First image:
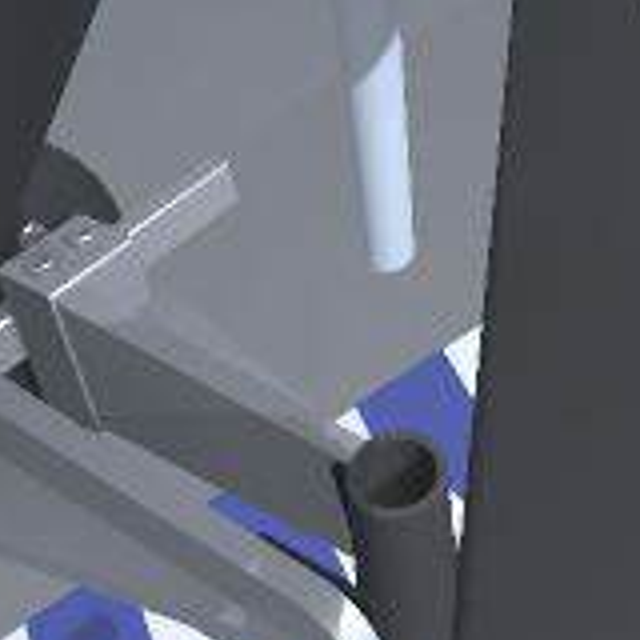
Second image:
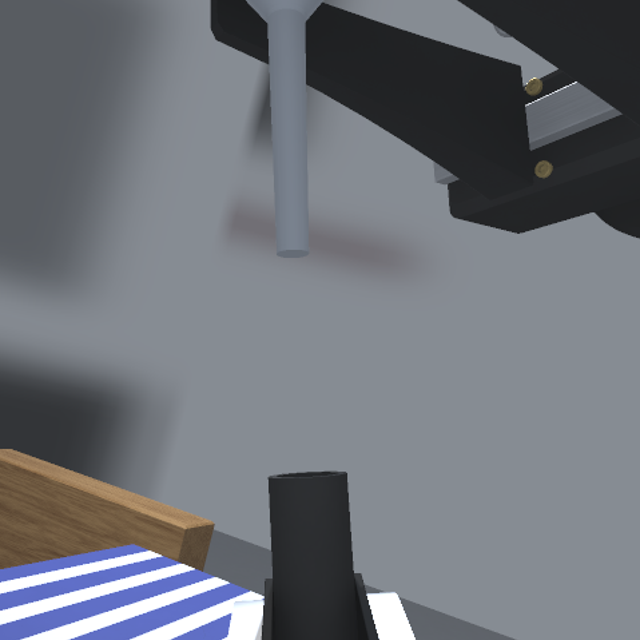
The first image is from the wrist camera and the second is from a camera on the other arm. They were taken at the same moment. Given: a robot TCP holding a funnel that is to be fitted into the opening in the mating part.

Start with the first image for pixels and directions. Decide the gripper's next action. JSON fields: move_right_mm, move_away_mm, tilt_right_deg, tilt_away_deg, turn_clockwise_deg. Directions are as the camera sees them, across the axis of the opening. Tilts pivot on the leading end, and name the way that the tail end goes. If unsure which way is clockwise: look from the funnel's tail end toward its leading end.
{"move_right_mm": -1.0, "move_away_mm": 0.6, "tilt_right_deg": 1, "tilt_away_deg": 2, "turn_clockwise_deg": 0}
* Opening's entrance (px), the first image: [397, 473]
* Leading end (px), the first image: [388, 252]
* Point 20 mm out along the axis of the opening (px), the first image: [387, 352]
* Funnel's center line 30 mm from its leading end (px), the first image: [367, 28]
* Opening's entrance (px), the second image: [307, 474]
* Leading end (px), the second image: [292, 253]
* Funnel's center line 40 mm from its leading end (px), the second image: [286, 37]
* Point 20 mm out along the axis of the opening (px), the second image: [300, 345]
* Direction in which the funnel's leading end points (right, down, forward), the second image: [0.03, 0.98, -0.20]
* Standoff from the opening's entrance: 35.5 mm
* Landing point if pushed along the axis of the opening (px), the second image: [305, 474]
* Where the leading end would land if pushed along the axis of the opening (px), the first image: [406, 476]
